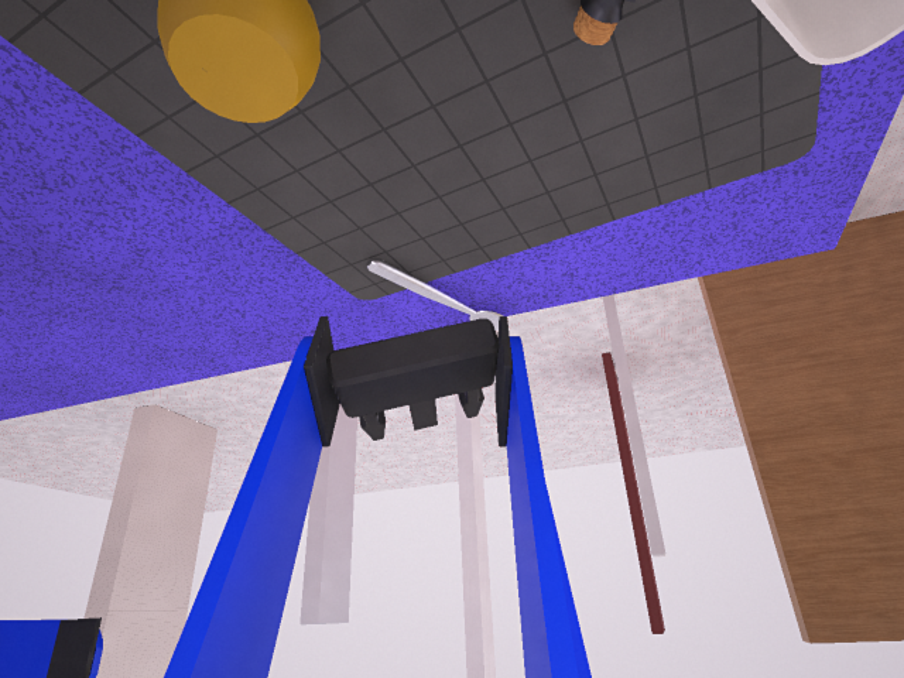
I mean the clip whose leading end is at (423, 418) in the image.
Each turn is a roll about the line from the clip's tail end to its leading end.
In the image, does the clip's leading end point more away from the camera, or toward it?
Away
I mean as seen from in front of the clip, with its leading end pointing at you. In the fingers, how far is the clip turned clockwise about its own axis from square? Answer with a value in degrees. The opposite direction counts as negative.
14
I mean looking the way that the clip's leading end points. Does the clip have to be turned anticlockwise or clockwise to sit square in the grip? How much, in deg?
14° clockwise
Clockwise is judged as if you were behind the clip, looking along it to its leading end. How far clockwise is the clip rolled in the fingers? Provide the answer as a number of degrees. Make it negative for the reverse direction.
-14
